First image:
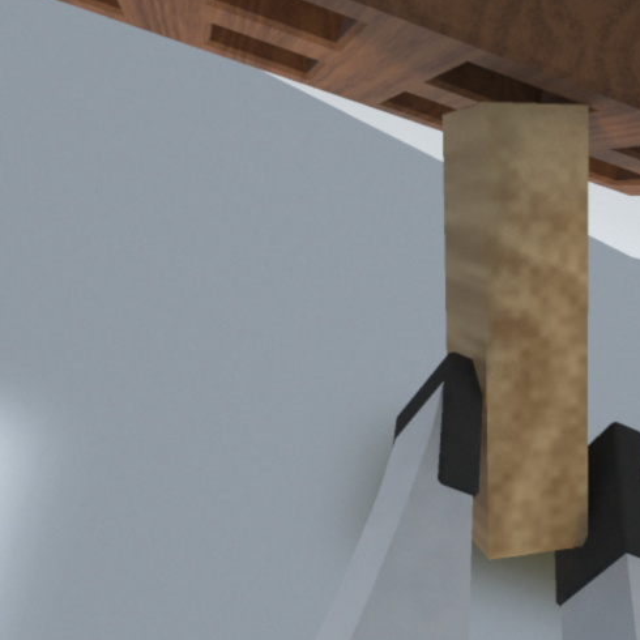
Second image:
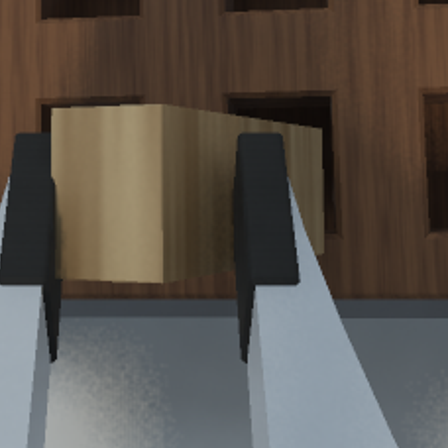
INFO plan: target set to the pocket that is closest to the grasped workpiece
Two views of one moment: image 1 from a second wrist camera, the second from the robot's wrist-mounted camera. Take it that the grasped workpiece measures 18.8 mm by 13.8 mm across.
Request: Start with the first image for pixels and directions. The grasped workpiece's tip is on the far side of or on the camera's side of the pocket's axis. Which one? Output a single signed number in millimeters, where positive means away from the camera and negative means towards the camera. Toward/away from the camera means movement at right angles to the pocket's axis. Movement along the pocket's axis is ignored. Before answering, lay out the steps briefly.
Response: Tip at (511, 109), pocket at (506, 95)
Gap along the axis ≈ 2.2 mm
Pushed straight in, it lands at (516, 92)
Its miss has a component of 5.5 px towards the camera
Scale that way ≈ 1.44 px/mm
Offset = 5.5 / 1.44 = 3.8 mm
=> -3.8
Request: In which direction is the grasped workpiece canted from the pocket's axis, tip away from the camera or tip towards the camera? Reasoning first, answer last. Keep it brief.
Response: If it were straight, the grasped workpiece would be seen about 80° from end-on
It's seen about 85° from end-on
Its rear end leans 85 - 80 = 5° away from the camera, so its tip points towards the camera
=> towards
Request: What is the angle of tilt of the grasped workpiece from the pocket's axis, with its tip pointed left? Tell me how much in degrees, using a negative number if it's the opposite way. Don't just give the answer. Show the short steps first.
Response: Tip at (511, 109)
50 mm back along its center line: (514, 477)
If it were straight, that would be at (407, 472)
The difference has a component of 106.4 px right
At about 7.36 px/mm, that's 106.4 / 7.36 = 14.5 mm
Its rear end leans asin(14.5 / 50) = 17° that way, so its tip points left
=> 17
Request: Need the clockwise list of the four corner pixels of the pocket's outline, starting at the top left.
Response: (430, 83), (472, 64), (591, 109), (534, 121)
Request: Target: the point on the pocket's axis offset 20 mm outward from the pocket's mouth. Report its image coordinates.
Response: (465, 237)
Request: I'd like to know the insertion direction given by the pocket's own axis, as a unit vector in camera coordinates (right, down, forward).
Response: [0.28, -0.96, -0.03]
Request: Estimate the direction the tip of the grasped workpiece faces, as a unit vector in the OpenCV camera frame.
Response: [-0.01, -0.99, -0.13]
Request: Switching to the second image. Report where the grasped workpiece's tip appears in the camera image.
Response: (280, 190)
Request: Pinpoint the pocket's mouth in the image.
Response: (280, 165)
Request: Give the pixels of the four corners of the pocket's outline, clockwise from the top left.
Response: (226, 98), (331, 95), (336, 234), (230, 235)
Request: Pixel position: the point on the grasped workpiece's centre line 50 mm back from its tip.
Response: (135, 192)
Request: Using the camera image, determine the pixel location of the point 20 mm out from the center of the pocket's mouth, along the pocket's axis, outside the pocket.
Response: (276, 161)
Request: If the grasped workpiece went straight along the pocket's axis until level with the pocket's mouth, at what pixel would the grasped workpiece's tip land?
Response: (281, 190)
